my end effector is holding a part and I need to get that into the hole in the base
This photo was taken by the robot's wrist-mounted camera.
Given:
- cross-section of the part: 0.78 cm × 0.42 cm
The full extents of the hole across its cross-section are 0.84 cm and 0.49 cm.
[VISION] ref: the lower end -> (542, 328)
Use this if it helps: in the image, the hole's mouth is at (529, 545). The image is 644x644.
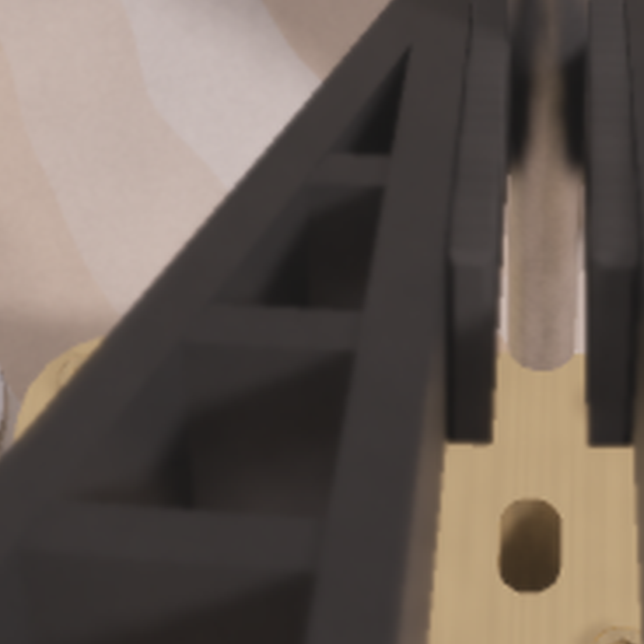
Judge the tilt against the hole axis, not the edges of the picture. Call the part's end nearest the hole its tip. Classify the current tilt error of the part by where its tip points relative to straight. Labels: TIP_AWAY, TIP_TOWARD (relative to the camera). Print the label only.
TIP_TOWARD
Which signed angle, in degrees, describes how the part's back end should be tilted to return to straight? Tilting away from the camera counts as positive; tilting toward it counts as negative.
-10°
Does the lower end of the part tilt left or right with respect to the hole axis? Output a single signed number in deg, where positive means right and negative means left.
0
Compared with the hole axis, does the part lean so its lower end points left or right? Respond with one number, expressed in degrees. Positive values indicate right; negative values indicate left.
0
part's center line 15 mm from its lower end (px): (545, 166)
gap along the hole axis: 34.1 mm
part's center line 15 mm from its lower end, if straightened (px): (543, 200)
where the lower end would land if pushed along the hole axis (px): (539, 541)
